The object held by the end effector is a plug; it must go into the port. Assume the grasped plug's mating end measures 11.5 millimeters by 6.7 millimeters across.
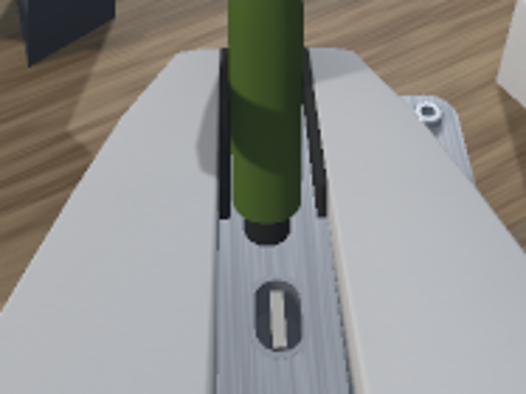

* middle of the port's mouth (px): (278, 315)
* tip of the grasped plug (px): (266, 214)
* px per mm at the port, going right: 6.7
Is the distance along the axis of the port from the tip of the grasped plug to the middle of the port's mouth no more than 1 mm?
no
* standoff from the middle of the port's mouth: 19 mm
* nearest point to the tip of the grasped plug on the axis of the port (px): (280, 230)
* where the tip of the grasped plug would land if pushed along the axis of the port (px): (265, 298)
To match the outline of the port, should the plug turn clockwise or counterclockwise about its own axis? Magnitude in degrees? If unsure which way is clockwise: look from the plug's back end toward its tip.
counterclockwise, 1°
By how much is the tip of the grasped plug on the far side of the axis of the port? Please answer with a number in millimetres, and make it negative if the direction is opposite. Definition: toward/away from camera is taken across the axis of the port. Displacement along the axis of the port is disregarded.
3
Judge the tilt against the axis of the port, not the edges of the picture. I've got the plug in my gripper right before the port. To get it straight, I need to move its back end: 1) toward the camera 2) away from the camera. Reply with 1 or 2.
1
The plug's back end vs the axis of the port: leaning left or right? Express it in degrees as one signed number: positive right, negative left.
-1
